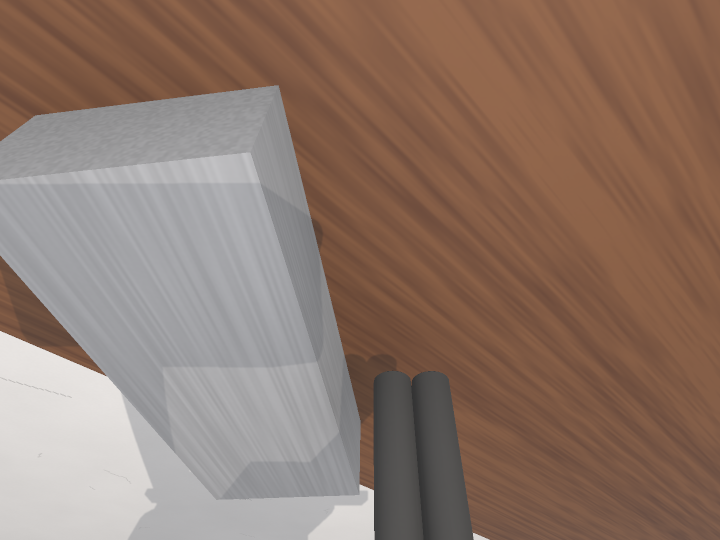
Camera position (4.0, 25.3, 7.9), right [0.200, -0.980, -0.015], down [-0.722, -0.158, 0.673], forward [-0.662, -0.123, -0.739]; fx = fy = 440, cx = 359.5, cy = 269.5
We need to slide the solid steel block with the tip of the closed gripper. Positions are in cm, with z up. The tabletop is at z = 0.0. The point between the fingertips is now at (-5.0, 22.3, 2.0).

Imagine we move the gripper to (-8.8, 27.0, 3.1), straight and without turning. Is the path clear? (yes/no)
no

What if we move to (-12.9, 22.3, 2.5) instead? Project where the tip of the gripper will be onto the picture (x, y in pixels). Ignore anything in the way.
(349, 525)

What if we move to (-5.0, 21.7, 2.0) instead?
(434, 398)
